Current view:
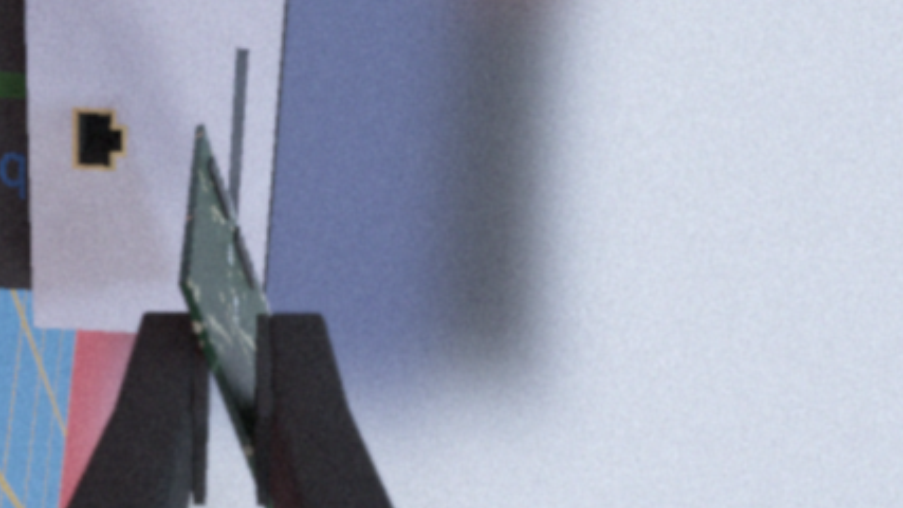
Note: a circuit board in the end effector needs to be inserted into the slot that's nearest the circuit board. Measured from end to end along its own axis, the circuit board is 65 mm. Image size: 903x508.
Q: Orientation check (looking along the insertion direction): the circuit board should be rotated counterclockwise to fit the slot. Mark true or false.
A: False

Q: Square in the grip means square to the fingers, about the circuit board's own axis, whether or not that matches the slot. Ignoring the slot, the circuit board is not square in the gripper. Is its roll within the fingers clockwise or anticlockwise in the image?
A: Anticlockwise

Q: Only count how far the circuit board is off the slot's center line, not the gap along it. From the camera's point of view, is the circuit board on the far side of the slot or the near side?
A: The far side

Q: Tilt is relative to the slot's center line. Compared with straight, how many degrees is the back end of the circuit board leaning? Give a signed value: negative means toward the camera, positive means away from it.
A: -5°

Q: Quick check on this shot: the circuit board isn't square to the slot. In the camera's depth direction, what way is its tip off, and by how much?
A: Away from the camera, 5°
